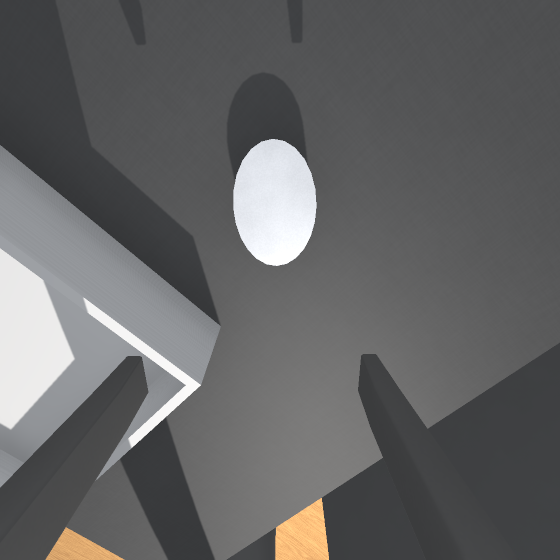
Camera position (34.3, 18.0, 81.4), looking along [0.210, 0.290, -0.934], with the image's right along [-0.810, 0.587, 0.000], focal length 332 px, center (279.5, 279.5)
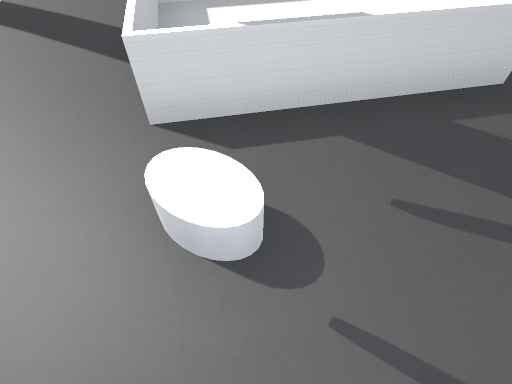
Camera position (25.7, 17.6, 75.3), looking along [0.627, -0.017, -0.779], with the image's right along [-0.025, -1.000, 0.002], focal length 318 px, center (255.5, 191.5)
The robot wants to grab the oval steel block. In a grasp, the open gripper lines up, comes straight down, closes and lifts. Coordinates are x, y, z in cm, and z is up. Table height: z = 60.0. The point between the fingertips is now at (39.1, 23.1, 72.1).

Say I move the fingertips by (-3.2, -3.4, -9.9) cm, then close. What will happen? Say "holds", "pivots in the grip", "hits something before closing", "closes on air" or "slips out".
holds

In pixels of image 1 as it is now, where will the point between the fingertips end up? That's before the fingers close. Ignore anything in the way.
(274, 197)

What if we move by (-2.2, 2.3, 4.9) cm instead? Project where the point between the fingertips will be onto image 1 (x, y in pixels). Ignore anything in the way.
(387, 545)

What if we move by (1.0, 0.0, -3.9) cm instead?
(242, 330)
